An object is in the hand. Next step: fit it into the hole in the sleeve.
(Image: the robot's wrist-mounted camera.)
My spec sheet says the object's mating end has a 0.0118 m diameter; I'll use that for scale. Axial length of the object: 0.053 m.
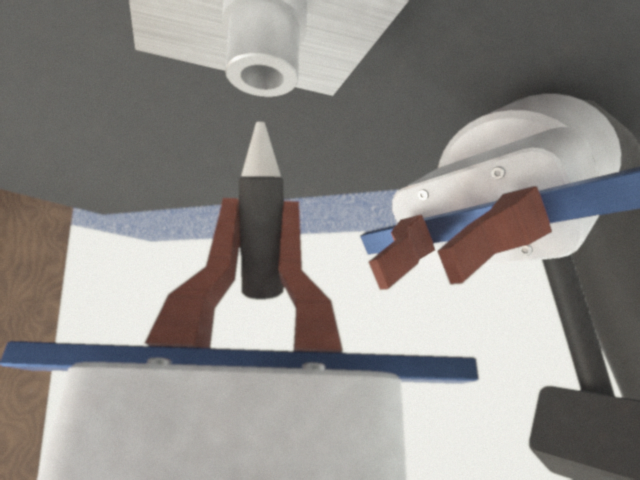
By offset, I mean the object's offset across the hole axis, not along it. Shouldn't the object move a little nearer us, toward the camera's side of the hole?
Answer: Yes
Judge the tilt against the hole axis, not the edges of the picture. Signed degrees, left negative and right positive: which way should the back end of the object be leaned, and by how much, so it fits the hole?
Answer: -4°
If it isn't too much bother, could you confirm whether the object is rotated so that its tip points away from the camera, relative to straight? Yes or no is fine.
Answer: No
